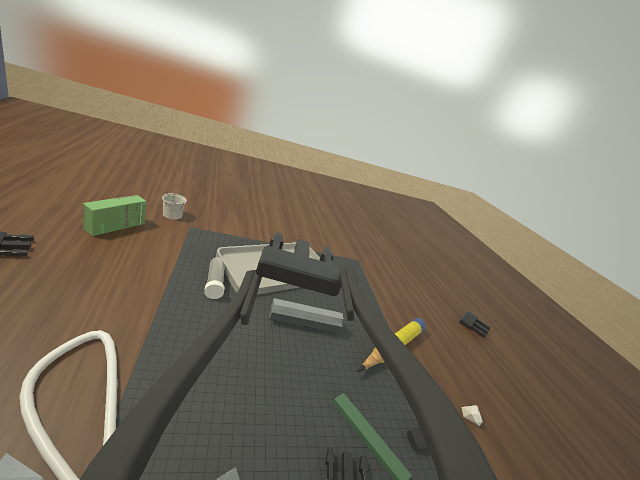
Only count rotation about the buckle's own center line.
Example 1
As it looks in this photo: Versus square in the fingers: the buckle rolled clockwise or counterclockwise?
Clockwise

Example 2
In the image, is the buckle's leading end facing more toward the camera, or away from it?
Away
